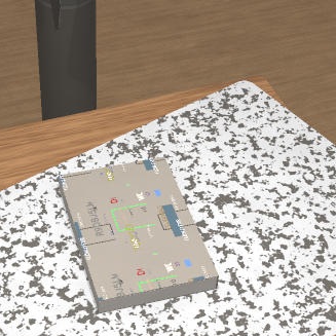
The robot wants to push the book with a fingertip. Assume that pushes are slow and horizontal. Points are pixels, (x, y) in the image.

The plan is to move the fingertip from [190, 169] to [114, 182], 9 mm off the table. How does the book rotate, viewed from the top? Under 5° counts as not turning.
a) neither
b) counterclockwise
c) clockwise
b
